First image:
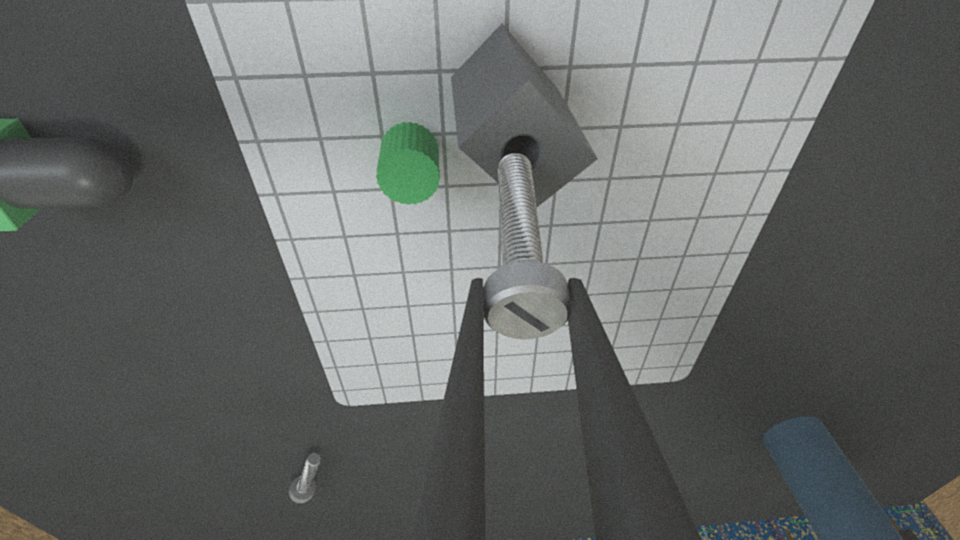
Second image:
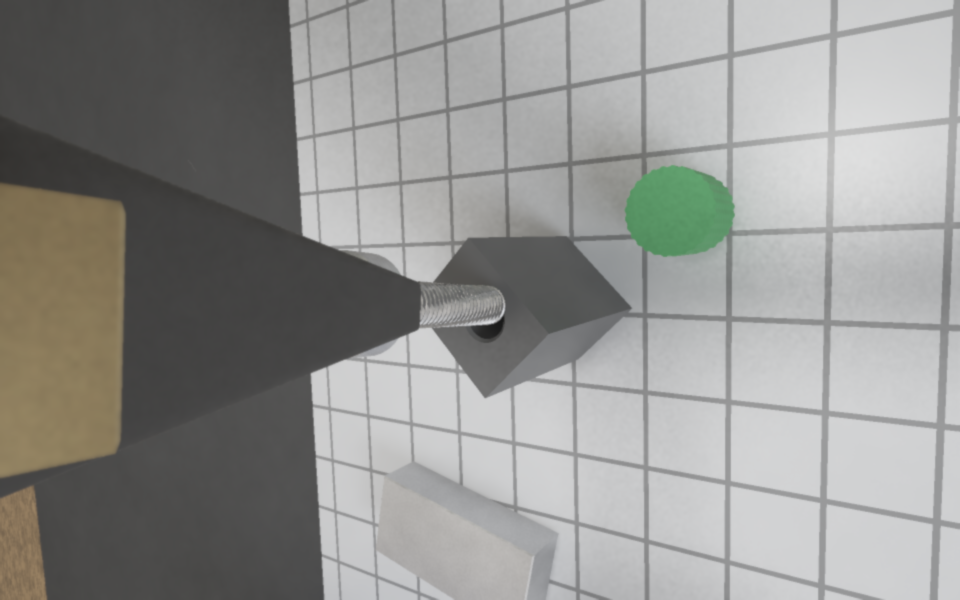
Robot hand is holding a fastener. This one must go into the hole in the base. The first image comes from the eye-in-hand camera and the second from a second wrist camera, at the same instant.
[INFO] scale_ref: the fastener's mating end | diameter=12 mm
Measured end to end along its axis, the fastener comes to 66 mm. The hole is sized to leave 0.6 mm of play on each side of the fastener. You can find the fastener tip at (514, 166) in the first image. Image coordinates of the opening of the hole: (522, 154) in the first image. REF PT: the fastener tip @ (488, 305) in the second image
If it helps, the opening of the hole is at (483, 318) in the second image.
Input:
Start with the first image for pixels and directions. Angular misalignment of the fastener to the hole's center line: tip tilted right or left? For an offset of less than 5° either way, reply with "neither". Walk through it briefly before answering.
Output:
Tip at (514, 166)
50 mm back along its center line: (523, 270)
If it were straight, that would be at (540, 256)
The difference has a component of 20.4 px left
At about 3.61 px/mm, that's 20.4 / 3.61 = 5.7 mm
Its back end leans asin(5.7 / 50) = 7° that way, so its tip points right
Answer: Right
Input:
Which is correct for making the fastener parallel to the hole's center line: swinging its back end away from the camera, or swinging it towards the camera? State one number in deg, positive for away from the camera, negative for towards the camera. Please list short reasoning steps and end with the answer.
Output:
If it were straight, the fastener would be seen about 30° from end-on
It's seen about 35° from end-on
Its back end leans 35 - 30 = 5° away from the camera, so its tip points towards the camera
Answer: -5
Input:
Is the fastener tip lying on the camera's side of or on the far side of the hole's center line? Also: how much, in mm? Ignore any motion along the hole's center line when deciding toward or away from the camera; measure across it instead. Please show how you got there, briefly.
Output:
The first image: tip at (514, 166), hole at (522, 154)
The second image: tip at (488, 305), hole at (483, 318)
Let g be the gap along the axis, d the offset away from the first image's camera, and s the offset to the right in the first image
s ≈ -3.8 mm
In the first image it looks 3.2 mm out along the axis: 0.49 g + 0.87 d + 0.02 s = 3.2
In the second image it looks -3.6 mm across the axis (down is positive): -1.0 d + 0.09 s = -3.6
Solving: g = 0.9 mm, d = 3.3 mm
Answer: Far side, 3.3 mm
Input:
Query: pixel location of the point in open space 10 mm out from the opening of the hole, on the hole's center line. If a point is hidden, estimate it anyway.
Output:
(526, 168)
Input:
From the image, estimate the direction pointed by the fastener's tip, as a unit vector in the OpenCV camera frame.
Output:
[0.00, -0.74, 0.67]
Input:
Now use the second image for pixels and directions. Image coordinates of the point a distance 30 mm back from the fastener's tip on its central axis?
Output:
(434, 304)
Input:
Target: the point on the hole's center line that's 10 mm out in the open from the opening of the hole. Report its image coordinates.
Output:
(465, 322)
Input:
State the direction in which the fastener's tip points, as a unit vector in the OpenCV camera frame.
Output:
[0.49, 0.01, 0.87]
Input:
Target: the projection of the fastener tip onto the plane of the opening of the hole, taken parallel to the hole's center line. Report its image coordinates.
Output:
(490, 304)
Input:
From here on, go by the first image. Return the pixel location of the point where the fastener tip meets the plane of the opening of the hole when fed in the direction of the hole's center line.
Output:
(514, 165)
